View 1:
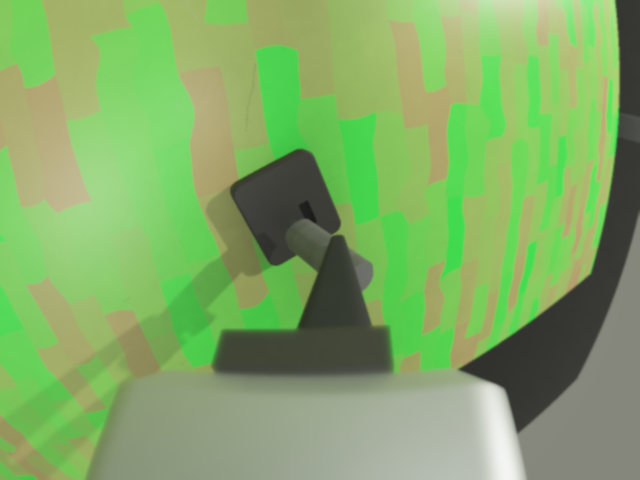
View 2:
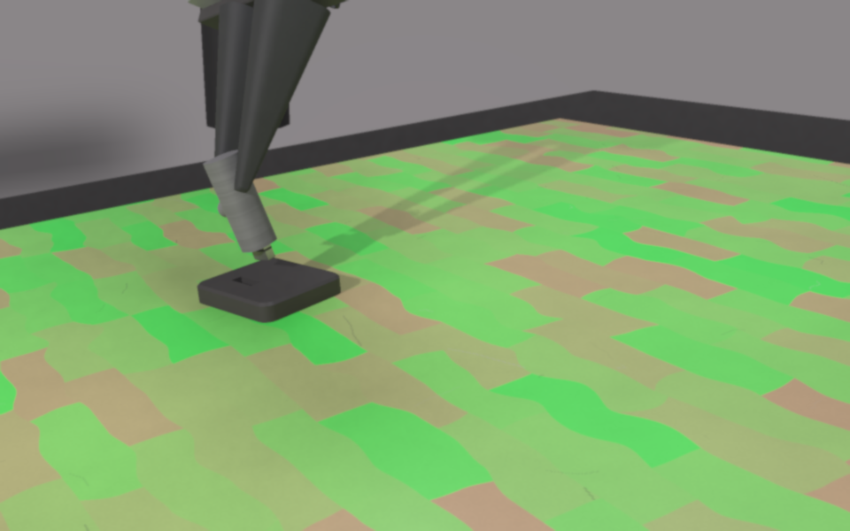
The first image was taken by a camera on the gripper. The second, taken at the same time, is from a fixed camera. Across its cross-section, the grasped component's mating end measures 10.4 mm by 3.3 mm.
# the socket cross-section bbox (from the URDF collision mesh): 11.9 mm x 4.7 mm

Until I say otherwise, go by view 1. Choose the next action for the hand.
Tilt the grasped component's back end 14 degrees to the left and 7 degrees toward the top of the picture, pivoting on its tip. Twist it 6 degrees anticlockwise, as seen from its back end. Move the grasped component 9.3 mm to the right and 3.7 mm toward the top of the picture. Then guide it straight in.

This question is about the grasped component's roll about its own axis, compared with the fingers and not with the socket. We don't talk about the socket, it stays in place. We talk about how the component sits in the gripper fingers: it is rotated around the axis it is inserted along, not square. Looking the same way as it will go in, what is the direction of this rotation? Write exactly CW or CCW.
CCW

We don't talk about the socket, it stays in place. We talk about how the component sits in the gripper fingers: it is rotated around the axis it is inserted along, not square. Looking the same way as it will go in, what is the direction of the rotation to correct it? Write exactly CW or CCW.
CW

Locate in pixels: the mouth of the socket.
(308, 213)

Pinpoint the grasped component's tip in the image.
(292, 229)

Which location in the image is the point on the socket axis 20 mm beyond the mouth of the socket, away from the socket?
(326, 229)

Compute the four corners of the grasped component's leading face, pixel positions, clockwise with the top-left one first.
(286, 221), (292, 218), (298, 236), (292, 240)

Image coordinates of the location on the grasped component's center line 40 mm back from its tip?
(356, 277)

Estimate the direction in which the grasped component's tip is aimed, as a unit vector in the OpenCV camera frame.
[-0.60, -0.43, 0.68]

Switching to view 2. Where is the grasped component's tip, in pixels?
(265, 258)

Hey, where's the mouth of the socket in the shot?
(246, 281)

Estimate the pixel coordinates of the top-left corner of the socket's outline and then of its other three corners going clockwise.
(231, 280), (241, 276), (261, 282), (251, 285)

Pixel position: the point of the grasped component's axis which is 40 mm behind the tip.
(222, 160)

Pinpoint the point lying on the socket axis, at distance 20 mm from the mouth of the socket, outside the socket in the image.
(239, 229)

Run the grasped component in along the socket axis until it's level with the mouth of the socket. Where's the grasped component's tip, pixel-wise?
(267, 273)

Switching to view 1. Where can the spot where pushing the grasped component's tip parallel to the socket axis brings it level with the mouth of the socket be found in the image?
(288, 224)
